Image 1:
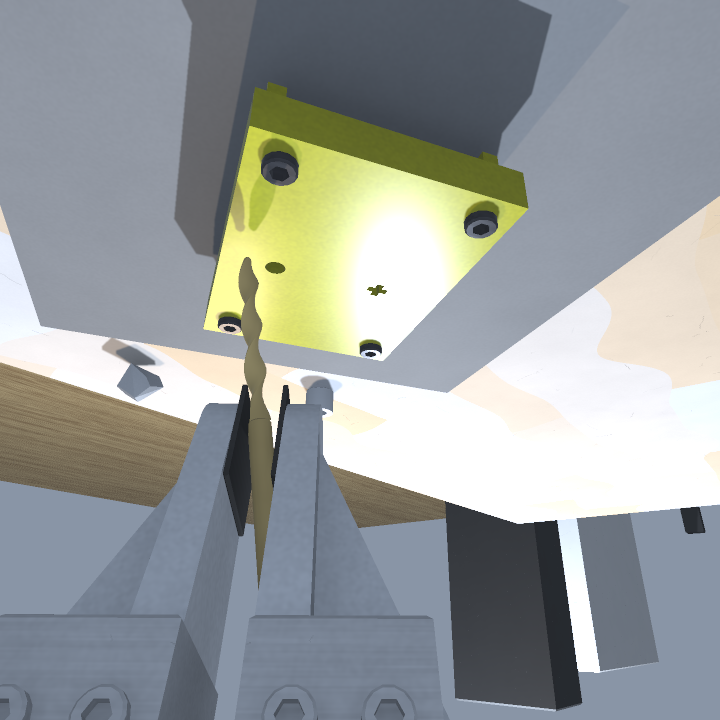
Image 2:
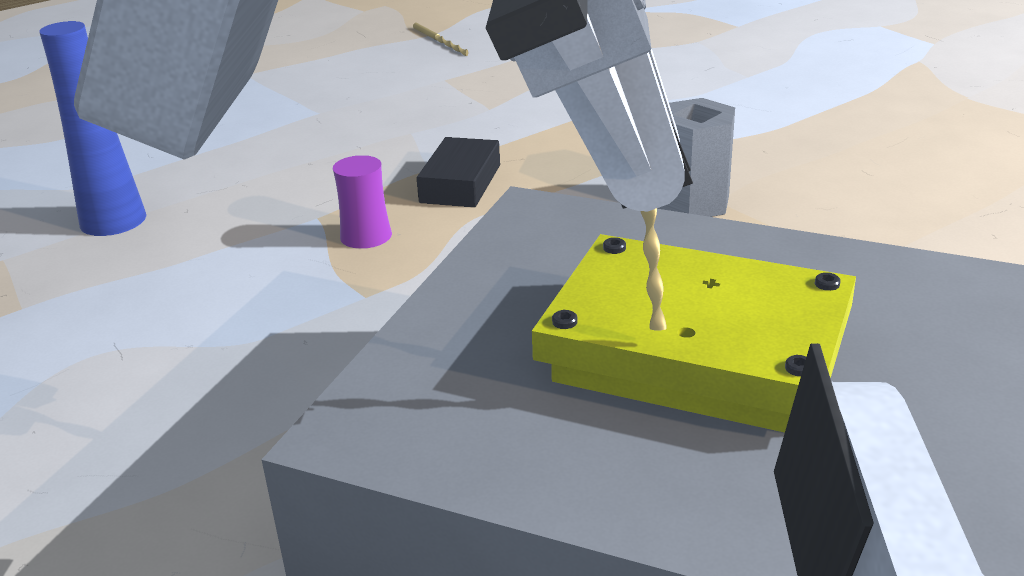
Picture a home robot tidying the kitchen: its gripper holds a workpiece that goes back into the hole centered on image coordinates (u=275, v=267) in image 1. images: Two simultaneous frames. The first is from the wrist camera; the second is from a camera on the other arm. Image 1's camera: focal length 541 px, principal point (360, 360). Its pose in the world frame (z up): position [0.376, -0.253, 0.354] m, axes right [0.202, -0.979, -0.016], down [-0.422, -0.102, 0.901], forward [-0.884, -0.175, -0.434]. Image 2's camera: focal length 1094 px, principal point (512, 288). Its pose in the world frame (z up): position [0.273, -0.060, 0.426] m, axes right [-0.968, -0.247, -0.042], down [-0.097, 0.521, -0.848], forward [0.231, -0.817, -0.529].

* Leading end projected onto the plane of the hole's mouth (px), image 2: (657, 343)

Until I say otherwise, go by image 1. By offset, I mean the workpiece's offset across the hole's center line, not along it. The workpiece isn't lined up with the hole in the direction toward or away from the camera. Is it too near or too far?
Too near

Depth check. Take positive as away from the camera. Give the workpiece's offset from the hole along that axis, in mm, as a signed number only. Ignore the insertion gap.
-5.3

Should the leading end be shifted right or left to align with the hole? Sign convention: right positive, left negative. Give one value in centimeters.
0.51

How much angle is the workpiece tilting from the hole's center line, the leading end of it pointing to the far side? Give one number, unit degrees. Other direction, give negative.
7
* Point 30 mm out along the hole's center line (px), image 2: (692, 206)
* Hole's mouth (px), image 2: (686, 332)
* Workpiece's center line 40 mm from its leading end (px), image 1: (263, 481)

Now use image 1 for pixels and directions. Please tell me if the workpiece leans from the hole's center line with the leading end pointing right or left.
Left

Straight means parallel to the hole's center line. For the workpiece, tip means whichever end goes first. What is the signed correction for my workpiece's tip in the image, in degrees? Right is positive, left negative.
9°
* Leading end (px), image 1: (247, 263)
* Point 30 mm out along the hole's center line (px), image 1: (260, 417)
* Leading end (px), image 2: (658, 328)
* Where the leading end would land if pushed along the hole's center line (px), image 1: (249, 247)
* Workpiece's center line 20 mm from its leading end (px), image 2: (650, 237)
